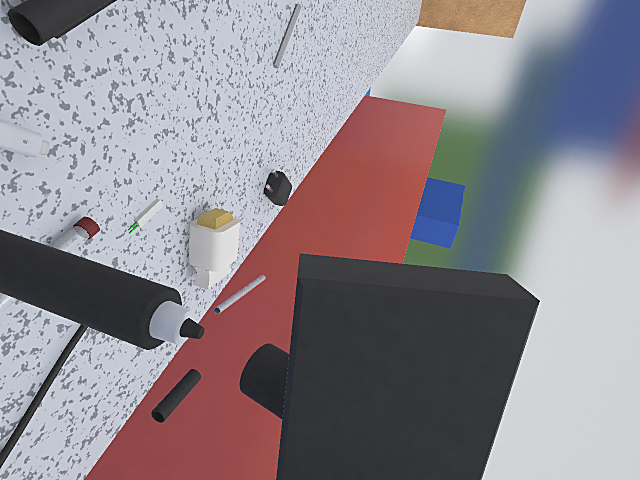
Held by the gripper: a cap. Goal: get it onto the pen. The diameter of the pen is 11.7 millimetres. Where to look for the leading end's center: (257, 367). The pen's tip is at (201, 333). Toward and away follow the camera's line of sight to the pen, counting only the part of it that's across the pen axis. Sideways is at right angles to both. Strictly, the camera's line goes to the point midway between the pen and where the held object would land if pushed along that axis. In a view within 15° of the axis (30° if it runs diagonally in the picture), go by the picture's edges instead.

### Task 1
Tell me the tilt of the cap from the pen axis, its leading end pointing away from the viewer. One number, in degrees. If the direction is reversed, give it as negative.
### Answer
10.1
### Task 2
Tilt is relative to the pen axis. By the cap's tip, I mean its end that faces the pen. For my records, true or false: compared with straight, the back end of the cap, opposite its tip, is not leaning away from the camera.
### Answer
True
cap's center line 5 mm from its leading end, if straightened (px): (274, 374)
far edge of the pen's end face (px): (203, 334)
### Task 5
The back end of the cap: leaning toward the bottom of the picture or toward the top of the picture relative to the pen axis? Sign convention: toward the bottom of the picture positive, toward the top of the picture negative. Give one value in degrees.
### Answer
9.3
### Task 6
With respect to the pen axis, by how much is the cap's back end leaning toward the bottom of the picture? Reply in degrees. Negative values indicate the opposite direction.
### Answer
9.3
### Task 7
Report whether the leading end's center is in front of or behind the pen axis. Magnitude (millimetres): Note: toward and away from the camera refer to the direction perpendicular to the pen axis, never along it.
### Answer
4.5 mm in front
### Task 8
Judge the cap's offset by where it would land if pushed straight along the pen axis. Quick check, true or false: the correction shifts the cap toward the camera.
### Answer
False
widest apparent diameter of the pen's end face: 12 px
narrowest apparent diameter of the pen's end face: 5 px
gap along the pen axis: 21.4 mm
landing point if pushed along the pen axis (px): (189, 342)
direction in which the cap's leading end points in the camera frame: [-0.84, -0.33, 0.44]
